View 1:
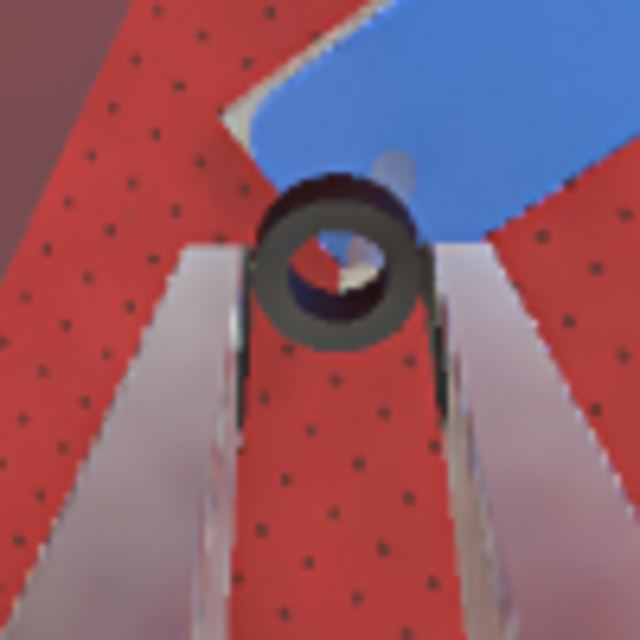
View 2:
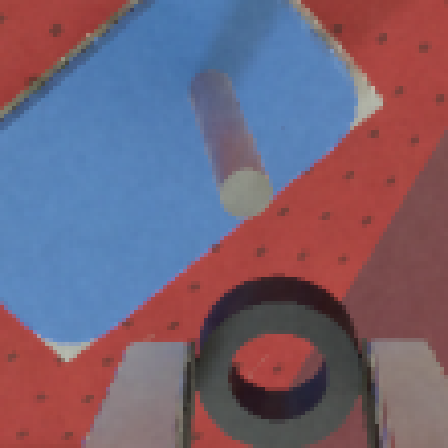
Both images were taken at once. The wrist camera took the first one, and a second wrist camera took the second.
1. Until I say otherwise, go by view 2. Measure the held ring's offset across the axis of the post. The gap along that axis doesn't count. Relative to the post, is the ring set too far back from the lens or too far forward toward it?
Too far back from the lens, 12.8 mm.
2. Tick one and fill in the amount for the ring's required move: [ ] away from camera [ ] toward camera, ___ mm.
Toward camera, 12.8 mm
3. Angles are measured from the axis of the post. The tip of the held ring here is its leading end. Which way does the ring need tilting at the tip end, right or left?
Left
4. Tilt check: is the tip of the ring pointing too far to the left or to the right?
right
